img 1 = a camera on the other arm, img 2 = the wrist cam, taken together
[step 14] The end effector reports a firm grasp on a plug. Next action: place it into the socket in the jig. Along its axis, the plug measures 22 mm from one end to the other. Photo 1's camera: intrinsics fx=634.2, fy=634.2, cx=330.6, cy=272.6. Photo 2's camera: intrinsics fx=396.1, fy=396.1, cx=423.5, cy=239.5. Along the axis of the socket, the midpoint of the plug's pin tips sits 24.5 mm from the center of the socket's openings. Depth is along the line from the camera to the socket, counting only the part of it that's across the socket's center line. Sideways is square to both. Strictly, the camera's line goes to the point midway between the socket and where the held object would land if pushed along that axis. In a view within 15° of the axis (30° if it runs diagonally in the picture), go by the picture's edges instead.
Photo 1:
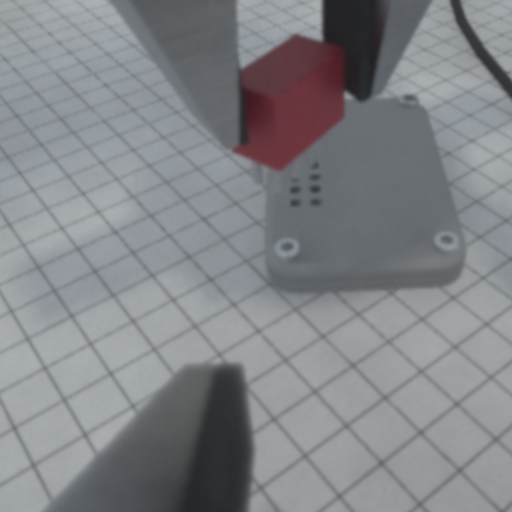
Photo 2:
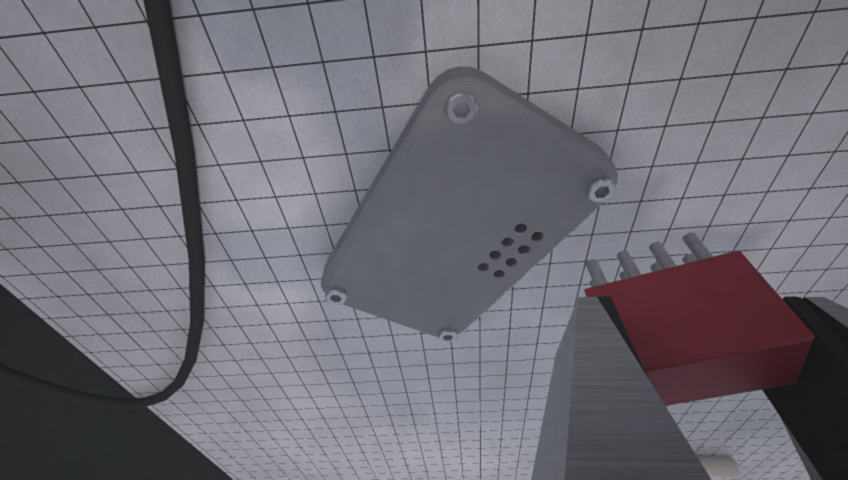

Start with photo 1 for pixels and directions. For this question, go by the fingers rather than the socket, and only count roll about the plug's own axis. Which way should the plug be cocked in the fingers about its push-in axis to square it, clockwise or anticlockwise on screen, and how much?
clockwise, 23°

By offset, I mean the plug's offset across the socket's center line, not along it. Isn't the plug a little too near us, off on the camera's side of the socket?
Yes

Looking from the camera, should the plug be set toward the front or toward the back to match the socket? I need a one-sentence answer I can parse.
It should be set toward the back.

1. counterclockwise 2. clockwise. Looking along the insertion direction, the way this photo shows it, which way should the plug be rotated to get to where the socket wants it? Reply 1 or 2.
1

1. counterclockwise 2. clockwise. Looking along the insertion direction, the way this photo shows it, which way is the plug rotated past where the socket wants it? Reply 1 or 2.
2
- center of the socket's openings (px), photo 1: x=305, y=182
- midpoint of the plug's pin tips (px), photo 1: x=292, y=165
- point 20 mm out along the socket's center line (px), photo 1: x=301, y=114
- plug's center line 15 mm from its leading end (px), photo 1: x=287, y=98
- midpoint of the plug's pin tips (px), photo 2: x=639, y=260
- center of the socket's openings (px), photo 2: x=509, y=253
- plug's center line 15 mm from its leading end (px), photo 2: x=683, y=334
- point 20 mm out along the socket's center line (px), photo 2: x=524, y=317
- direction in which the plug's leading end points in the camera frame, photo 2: [0.00, -0.66, 0.75]
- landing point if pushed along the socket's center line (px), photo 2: x=593, y=181
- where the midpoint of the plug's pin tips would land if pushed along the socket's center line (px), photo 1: x=297, y=253
